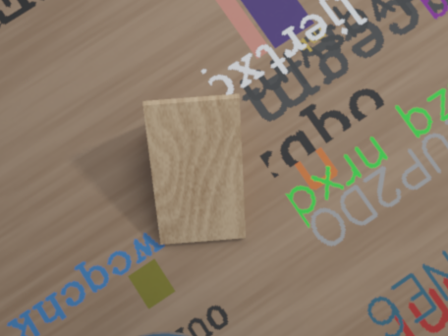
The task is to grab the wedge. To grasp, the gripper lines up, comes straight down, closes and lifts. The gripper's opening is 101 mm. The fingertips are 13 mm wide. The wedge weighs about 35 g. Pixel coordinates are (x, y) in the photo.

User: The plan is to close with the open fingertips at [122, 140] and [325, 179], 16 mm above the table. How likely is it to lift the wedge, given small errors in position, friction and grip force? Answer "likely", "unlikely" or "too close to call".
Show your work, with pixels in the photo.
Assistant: Way in: clear.
The fingers overlap it by 17 mm from their tips.
Width at the pads: 44 mm
Once gripped, the pads press on it about 10° from head-on.
Weight: about 35 g
Center of mass: [196, 156], 2 mm horizontally from the middle of where it's gripped
The pads can hold that.
Answer: likely
